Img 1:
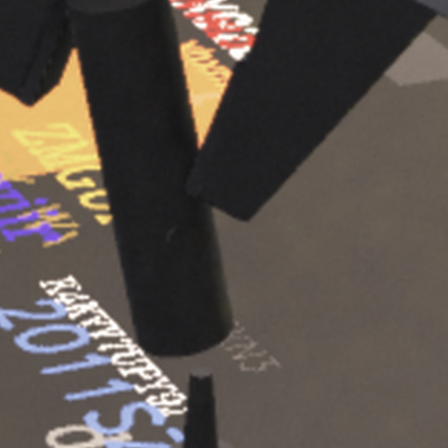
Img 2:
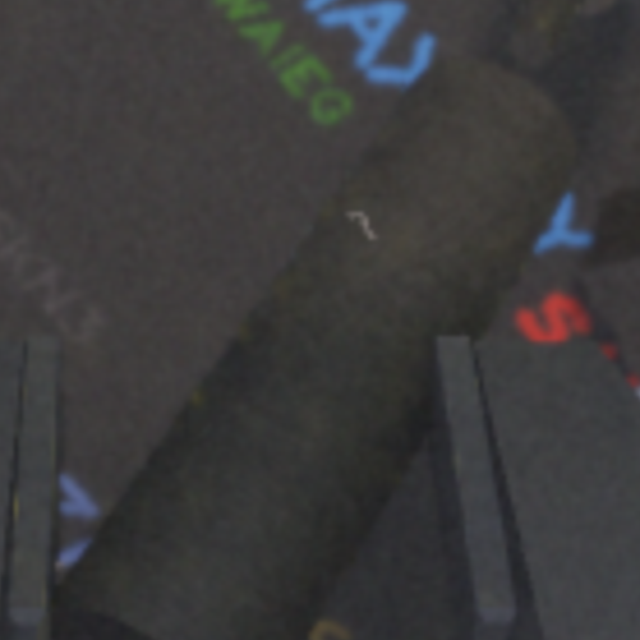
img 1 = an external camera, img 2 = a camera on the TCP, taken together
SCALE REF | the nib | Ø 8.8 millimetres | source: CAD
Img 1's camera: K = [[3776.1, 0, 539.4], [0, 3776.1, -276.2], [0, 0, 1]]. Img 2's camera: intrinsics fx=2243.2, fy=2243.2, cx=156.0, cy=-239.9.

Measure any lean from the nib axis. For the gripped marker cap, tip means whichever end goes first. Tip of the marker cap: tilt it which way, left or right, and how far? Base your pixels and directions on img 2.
7° to the left
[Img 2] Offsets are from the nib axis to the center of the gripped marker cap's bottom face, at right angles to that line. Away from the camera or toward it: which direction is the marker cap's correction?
Toward the camera.
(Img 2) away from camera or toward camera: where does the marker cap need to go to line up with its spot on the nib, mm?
toward camera, 3 mm
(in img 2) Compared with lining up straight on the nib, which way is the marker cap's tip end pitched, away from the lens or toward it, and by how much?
Toward the lens, 9°
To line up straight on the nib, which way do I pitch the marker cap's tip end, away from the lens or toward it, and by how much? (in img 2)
Away from the lens, 9°
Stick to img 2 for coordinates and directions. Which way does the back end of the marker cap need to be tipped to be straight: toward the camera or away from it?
The back end needs to be tipped toward the camera.
